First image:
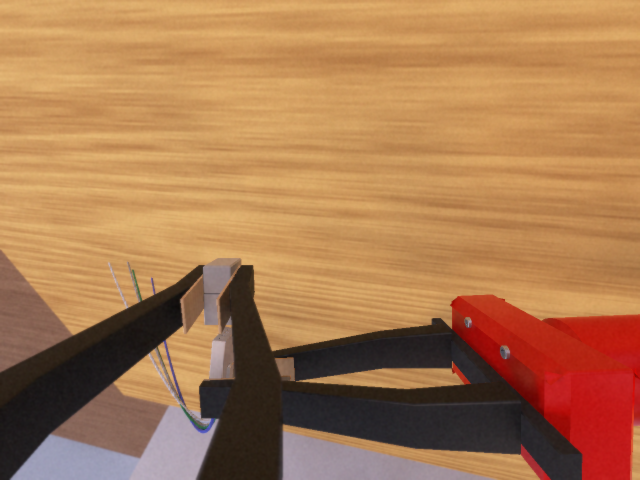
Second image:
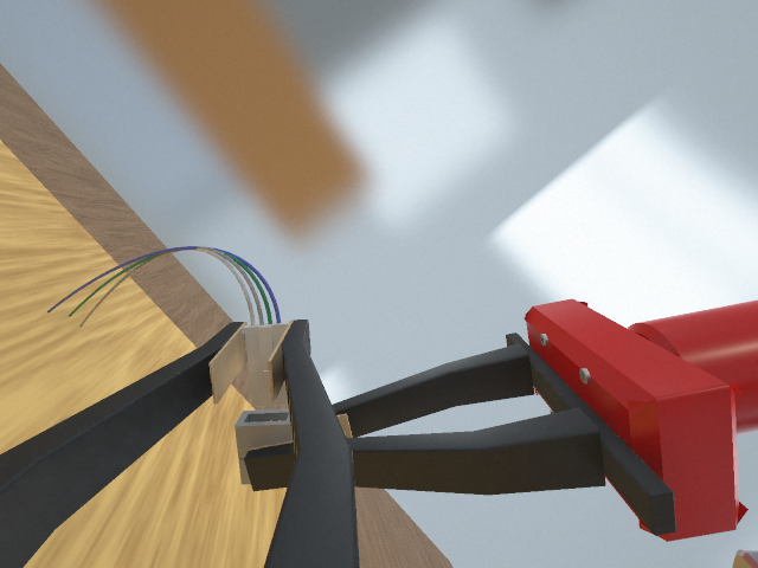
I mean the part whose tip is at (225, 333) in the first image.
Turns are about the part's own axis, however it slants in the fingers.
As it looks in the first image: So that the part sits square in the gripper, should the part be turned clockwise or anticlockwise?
anticlockwise

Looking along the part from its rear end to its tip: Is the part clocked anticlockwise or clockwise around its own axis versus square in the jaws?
anticlockwise

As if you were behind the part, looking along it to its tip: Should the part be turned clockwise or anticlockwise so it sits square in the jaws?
clockwise
